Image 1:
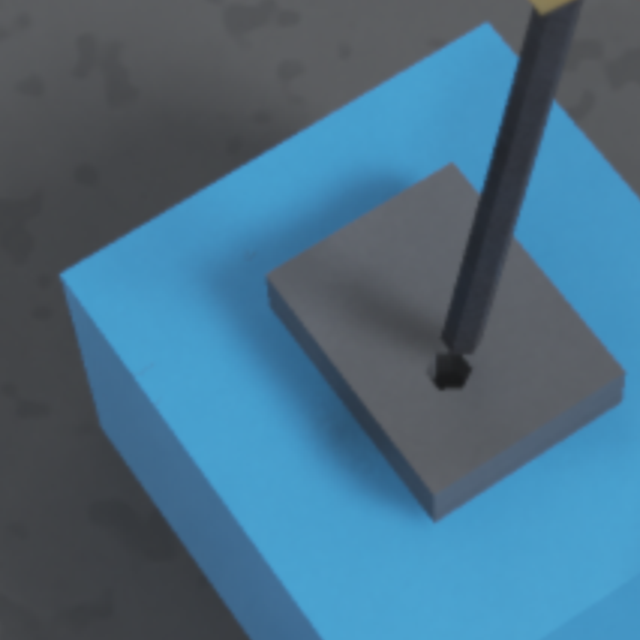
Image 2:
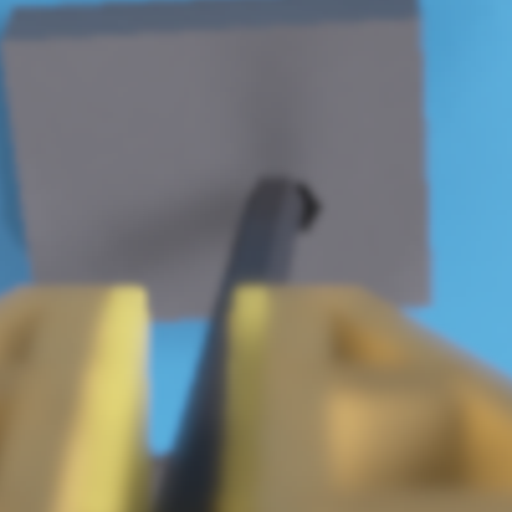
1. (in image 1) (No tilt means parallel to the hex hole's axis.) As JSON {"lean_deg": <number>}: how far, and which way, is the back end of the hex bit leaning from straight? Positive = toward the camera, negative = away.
{"lean_deg": -9}
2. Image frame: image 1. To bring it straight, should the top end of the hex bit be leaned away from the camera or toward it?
Lean it 9 degrees toward the camera.
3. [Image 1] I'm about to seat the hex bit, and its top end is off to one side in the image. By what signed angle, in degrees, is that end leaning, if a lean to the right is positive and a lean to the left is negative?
10°
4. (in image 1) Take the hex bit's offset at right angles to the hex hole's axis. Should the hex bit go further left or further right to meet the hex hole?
left
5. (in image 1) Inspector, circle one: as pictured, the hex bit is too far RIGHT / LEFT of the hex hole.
Right
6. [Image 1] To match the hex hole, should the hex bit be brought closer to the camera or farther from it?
Closer
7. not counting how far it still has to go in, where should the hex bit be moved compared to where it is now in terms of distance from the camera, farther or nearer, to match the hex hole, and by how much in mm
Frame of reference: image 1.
nearer, 2 mm
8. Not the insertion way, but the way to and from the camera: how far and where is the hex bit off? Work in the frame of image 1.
2 mm too far from the camera
